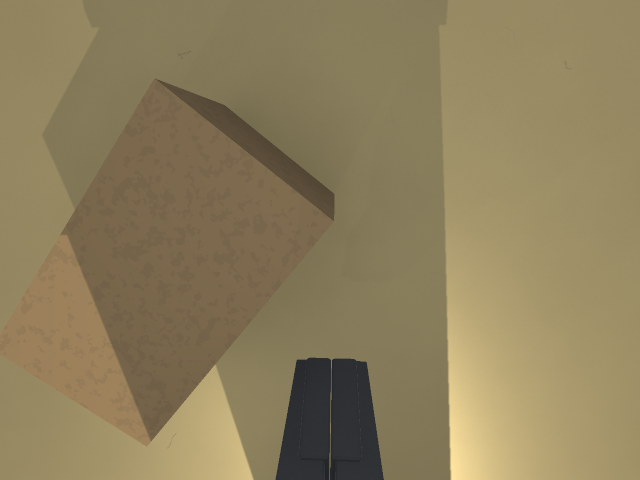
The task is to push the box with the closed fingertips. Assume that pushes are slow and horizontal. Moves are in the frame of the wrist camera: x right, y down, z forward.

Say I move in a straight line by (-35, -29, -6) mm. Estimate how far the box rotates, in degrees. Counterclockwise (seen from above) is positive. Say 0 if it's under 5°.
0

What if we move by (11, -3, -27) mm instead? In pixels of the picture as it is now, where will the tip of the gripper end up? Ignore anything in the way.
(382, 405)

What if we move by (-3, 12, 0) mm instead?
(322, 410)

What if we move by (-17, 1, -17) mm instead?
(268, 402)

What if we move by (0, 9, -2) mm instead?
(331, 404)

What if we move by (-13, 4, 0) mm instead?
(289, 385)

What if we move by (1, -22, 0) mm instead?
(332, 305)
